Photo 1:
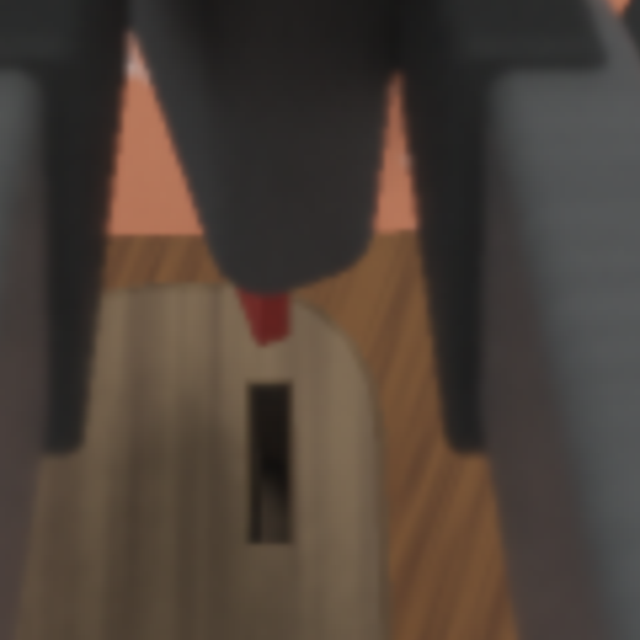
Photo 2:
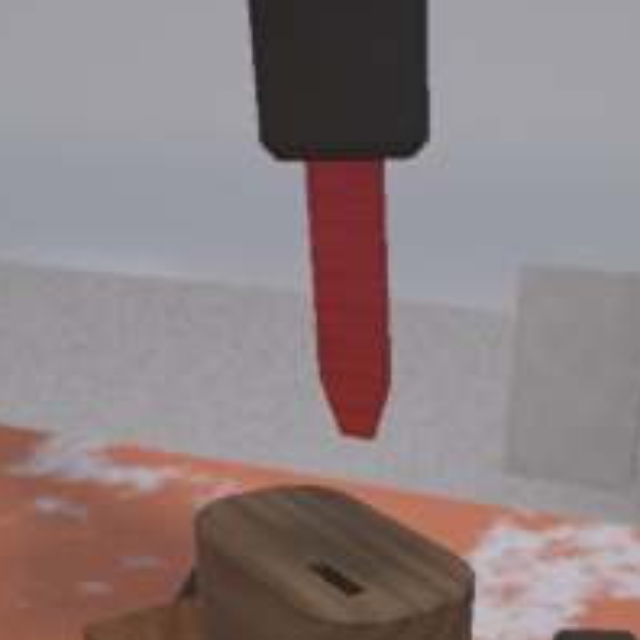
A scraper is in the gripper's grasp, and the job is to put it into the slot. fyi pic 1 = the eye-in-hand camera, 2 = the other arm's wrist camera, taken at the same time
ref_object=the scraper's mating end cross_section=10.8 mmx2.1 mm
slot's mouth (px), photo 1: (269,461)
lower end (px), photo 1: (248,303)
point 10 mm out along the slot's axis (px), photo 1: (263,422)
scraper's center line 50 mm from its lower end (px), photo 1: (246,20)
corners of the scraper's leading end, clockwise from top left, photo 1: (229,271), (243,266), (267,335), (253,340)
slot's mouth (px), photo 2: (337,577)
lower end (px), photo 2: (357,436)
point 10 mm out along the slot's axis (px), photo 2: (337,517)
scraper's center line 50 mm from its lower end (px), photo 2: (336,27)
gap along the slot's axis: 23.6 mm
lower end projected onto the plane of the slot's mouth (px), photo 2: (355,587)
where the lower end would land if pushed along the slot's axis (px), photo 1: (264,405)
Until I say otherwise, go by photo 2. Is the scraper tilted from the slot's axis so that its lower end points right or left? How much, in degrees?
right, 4 degrees
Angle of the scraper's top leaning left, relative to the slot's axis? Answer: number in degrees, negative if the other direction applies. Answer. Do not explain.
+4
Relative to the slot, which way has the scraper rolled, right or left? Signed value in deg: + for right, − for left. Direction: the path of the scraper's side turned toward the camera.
+20
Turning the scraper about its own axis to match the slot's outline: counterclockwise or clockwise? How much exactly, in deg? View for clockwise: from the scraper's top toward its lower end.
clockwise, 20 degrees
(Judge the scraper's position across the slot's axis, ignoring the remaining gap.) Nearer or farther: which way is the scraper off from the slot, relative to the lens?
Nearer
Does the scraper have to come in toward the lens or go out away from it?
out
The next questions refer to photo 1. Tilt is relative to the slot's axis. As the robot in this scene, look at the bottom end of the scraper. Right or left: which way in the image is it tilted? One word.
left
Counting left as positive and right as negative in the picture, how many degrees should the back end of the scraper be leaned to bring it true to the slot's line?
3°
